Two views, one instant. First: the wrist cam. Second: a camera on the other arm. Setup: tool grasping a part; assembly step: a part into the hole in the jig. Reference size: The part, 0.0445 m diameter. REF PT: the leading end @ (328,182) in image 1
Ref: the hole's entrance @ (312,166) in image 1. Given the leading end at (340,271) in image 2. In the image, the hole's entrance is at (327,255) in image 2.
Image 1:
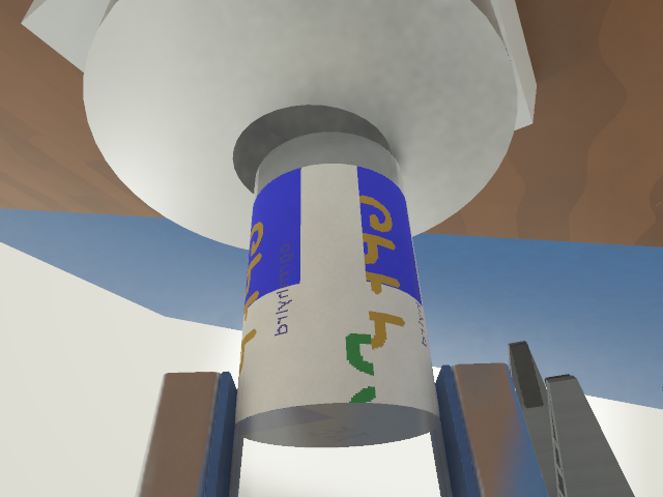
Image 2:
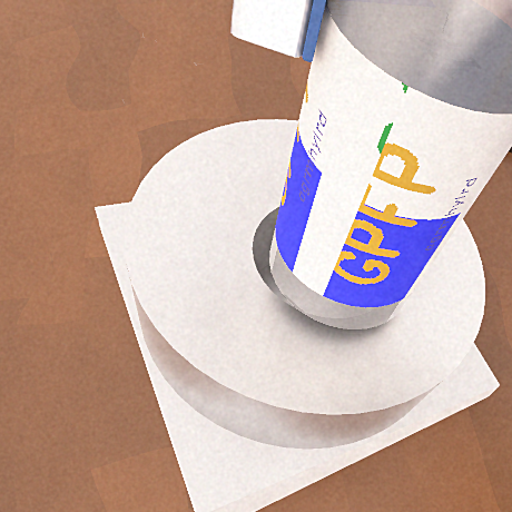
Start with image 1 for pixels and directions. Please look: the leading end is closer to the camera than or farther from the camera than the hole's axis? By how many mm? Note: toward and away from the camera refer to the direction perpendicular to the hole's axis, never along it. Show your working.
Image 1: leading end at (328,182), hole at (312,166)
Image 2: leading end at (340,271), hole at (327,255)
Let g be the gap along the axis, d the offset away from image 1's camera, and s the offset to the right in image 1
s ≈ 4.8 mm
In image 1 it looks 4.7 mm out along the axis: 0.75 g + 0.66 d - 0.02 s = 4.7
In image 2 it looks -3.4 mm out along the axis: 0.65 g - 0.75 d + 0.1 s = -3.4
Solving: g = 1.0 mm, d = 6.1 mm
Final answer: farther, 6.1 mm

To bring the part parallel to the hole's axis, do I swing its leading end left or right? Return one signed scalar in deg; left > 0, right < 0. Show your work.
Leading end at (328,182)
50 mm back along its center line: (334,336)
If it were straight, that would be at (330,339)
The difference has a component of 3.8 px right
At about 4.04 px/mm, that's 3.8 / 4.04 = 0.9 mm
Its rear end leans asin(0.9 / 50) = 1° that way, so its leading end points left
Final answer: -1

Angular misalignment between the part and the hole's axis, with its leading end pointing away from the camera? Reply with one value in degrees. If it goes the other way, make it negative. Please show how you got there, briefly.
If it were straight, the part would be seen about 51° from end-on
It's seen about 48° from end-on
Its rear end leans 51 - 48 = 3° closer to the camera, so its leading end points farther from the camera
Final answer: 3
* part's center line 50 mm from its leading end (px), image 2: (399,134)
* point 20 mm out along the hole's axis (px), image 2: (342,211)
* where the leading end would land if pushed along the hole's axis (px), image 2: (339,273)
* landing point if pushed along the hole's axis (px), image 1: (328,180)
